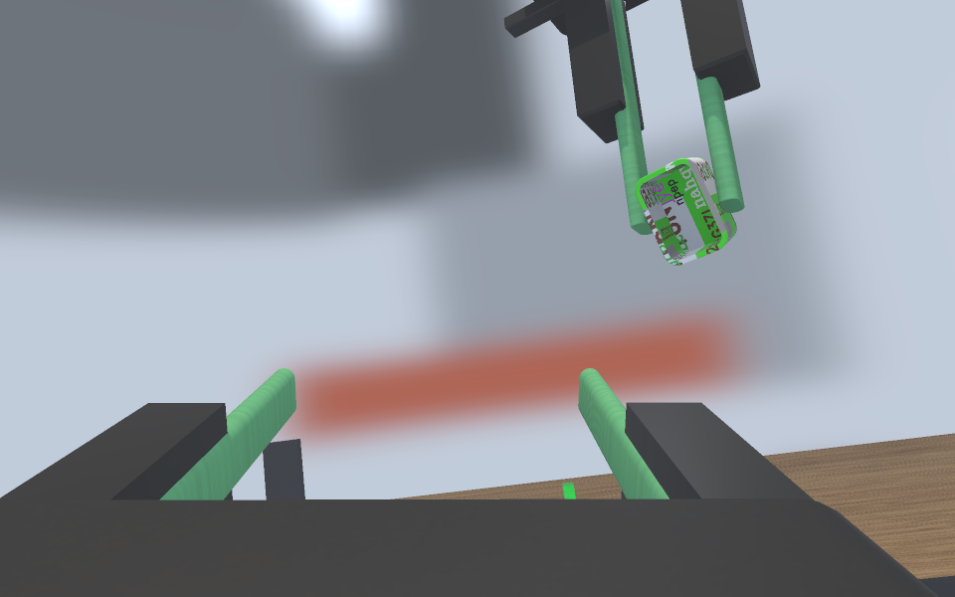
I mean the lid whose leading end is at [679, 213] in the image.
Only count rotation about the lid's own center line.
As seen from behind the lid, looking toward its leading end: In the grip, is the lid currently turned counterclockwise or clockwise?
Clockwise
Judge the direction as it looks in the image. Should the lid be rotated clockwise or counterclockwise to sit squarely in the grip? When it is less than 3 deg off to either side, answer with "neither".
Clockwise
